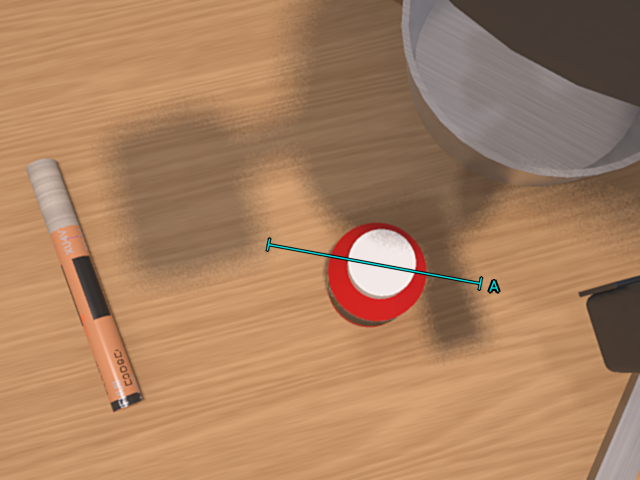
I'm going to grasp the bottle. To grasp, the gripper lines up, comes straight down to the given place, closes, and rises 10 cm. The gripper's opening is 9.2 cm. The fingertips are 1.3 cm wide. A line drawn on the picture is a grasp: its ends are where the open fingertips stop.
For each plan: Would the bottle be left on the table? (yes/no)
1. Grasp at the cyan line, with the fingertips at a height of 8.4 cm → no
